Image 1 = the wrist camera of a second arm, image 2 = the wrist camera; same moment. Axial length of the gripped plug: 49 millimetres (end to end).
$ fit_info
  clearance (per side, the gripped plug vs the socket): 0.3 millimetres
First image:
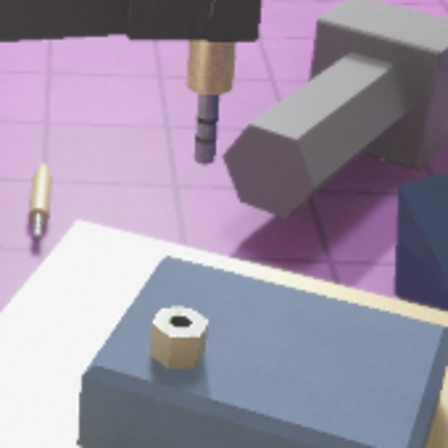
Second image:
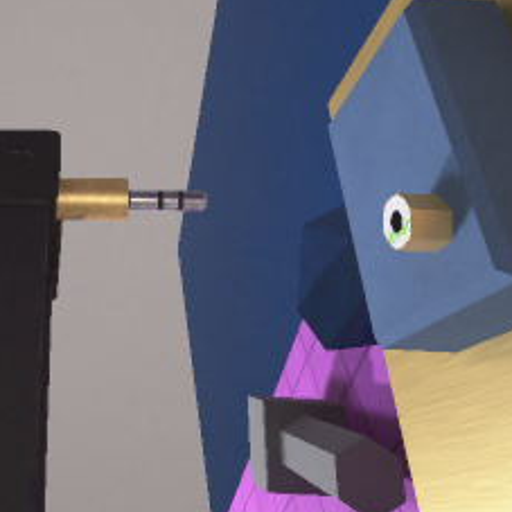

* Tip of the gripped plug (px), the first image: [204, 162]
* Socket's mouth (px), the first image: [180, 322]
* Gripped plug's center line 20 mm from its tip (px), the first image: [212, 51]
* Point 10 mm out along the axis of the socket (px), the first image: [185, 275]
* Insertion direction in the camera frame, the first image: [-0.01, 0.88, 0.48]
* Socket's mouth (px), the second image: [396, 221]
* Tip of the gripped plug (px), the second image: [205, 201]
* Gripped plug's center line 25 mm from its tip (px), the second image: [65, 198]
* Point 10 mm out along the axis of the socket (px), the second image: [340, 219]
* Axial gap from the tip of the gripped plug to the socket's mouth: 34.0 mm
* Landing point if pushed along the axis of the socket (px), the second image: [398, 209]
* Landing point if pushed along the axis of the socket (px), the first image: [187, 328]
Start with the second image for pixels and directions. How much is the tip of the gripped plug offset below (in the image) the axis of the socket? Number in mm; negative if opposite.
-2.2
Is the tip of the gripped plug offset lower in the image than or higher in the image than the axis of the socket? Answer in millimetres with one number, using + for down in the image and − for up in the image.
-2.2
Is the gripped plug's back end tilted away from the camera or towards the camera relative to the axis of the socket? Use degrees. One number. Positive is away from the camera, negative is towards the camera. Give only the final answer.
-1
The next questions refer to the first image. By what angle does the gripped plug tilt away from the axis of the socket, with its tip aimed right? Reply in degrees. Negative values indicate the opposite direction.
2
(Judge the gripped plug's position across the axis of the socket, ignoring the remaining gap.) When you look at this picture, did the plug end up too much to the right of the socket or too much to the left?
right
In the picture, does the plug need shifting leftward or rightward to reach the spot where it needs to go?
It needs shifting leftward.
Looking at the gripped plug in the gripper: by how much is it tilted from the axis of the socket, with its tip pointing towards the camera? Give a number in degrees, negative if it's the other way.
0
